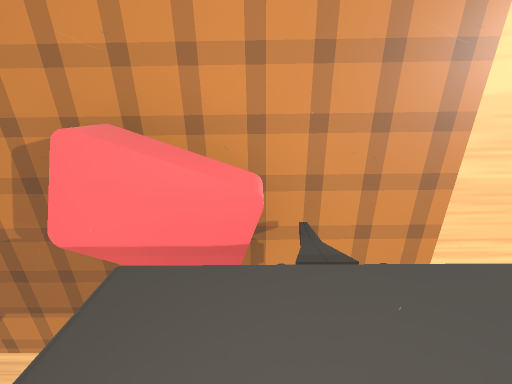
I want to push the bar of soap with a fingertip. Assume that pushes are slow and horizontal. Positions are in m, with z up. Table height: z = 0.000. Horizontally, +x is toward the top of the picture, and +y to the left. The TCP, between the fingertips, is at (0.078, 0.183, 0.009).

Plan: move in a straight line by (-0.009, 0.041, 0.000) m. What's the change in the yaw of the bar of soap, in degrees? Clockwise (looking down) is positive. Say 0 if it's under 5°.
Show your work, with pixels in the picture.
The push goes from (302, 225) to (229, 238).
In the picture, it goes mostly left.
The center of mass is at (164, 208). Projected to the push's height, it's at (167, 204).
The push's line passes below the center of mass.
Pushing left, below the center of mass, turns it clockwise.
Answer: 8

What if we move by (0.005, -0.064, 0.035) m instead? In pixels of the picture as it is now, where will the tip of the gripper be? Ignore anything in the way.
(478, 256)

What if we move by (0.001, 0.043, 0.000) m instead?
(225, 224)
